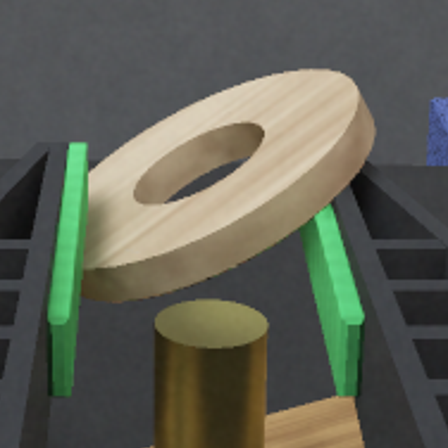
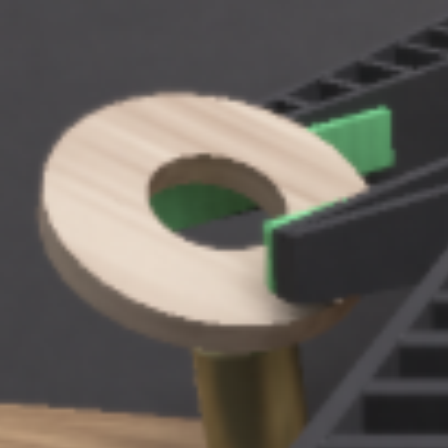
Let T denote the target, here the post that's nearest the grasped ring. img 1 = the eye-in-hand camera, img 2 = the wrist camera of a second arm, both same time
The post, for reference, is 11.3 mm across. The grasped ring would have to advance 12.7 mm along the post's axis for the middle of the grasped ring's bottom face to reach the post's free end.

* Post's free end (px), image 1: (211,323)
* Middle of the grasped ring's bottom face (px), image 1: (216,196)
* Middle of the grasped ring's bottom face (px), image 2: (210,229)
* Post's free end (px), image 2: (244,333)
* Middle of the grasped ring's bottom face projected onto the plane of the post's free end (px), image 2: (225,339)
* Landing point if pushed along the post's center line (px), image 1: (214,314)

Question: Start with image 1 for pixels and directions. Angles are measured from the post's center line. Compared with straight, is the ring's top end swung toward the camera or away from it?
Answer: The top end is swung toward the camera.

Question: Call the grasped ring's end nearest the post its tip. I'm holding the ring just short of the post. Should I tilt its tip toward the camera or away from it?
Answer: Toward the camera.

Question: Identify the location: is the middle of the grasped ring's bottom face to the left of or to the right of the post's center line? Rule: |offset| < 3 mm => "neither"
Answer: neither

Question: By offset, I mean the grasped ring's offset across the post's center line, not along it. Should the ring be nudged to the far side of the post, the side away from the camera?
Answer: No

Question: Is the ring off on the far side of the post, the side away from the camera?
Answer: Yes

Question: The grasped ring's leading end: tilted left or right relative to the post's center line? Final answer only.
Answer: Right
